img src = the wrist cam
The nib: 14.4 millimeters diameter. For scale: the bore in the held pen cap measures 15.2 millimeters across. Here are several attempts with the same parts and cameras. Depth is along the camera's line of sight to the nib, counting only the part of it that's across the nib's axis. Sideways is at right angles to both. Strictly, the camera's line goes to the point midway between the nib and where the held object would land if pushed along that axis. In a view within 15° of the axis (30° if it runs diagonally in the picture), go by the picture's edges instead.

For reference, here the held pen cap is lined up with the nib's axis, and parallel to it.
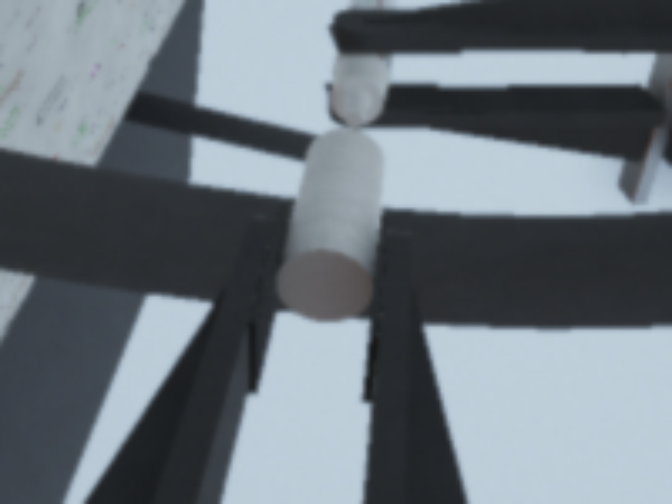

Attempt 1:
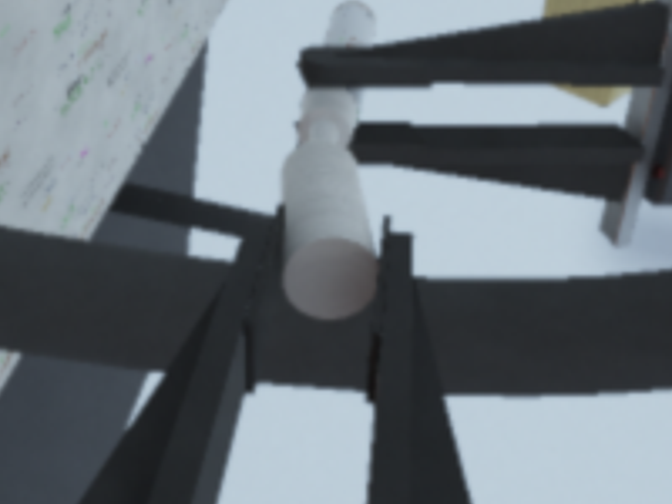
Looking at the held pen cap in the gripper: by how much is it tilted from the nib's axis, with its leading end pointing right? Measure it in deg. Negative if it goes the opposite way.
-9
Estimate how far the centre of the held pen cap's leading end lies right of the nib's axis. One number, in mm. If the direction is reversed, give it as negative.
2
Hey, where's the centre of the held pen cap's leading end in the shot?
(319,175)
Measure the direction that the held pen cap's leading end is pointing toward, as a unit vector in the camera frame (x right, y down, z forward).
[-0.20, -0.48, 0.85]

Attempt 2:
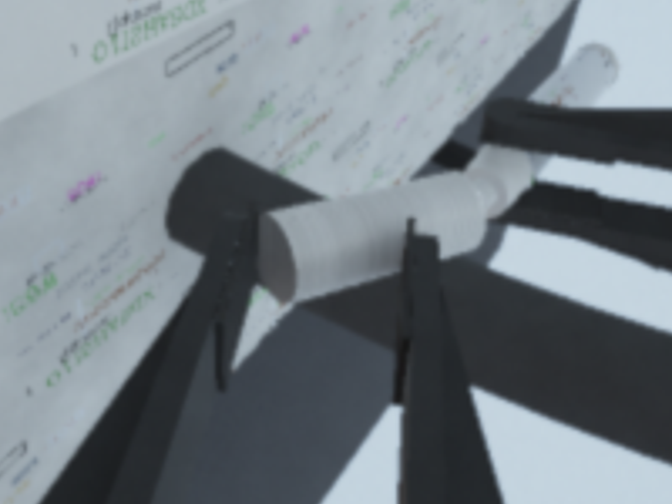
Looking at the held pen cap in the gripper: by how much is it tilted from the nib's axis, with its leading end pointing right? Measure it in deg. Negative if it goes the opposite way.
26
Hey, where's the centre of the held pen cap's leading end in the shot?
(460,211)
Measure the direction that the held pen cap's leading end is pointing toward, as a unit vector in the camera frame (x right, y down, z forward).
[0.77, -0.22, 0.59]

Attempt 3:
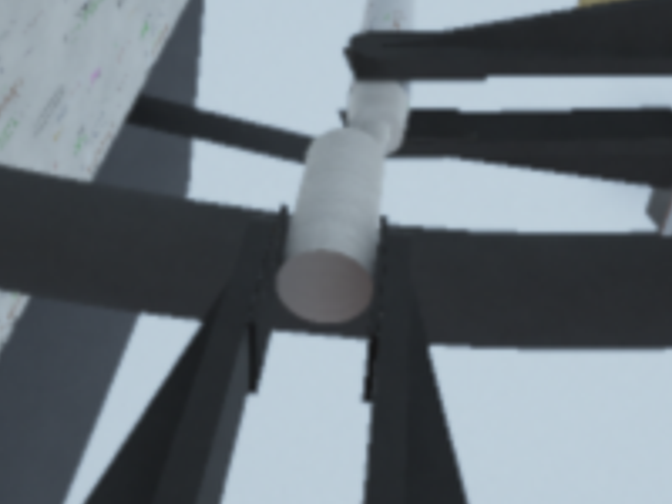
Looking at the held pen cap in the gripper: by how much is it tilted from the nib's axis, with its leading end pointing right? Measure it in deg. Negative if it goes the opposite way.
0
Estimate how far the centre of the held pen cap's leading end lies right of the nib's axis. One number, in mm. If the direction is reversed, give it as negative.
-5
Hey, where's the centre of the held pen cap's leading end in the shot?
(346,161)
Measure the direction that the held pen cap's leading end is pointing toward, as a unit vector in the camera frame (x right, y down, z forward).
[-0.03, -0.59, 0.81]
